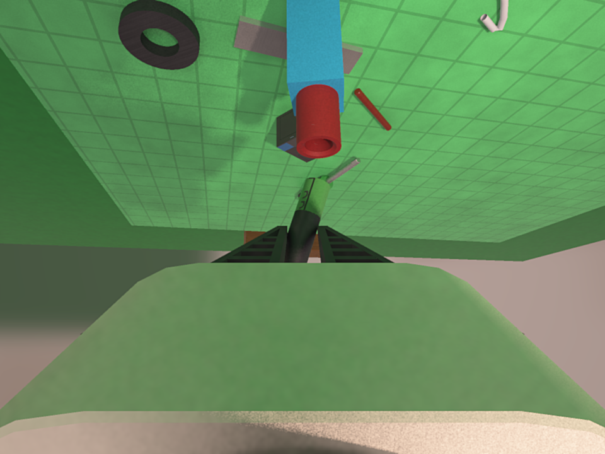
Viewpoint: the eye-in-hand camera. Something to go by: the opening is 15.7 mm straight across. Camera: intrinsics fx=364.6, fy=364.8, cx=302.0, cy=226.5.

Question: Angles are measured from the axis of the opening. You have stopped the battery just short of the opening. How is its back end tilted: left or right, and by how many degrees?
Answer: Left, 18°
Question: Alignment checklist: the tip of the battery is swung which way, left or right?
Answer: right
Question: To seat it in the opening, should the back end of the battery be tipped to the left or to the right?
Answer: right
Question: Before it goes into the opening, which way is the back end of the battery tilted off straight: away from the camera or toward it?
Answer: The back end is tilted 3° toward the camera.
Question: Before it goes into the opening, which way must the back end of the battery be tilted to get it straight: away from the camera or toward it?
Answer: The back end must be tilted 3° away from the camera.
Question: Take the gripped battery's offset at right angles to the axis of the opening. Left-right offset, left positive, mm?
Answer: 1.2 mm
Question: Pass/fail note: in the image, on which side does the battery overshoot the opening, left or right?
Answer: Left
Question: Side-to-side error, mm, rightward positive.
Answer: -1.2 mm
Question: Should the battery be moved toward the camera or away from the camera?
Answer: toward the camera
